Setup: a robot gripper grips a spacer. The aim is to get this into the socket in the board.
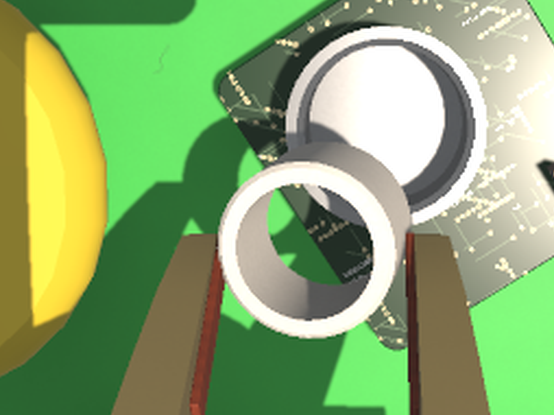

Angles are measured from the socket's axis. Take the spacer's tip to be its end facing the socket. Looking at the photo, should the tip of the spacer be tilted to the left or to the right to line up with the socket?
To the left.

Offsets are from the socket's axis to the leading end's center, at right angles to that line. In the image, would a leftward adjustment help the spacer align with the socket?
No

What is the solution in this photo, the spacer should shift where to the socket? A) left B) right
B

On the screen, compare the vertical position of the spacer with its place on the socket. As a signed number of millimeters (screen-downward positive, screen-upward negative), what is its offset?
+15 mm

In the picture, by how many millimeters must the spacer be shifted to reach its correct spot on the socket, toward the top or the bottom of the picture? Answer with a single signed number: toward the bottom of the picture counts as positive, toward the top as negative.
-15 mm

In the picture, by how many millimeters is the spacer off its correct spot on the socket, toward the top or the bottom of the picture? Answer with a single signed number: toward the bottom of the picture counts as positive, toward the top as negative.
+15 mm

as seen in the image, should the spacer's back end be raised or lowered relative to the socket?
it should be raised.

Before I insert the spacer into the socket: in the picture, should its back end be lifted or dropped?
Lifted
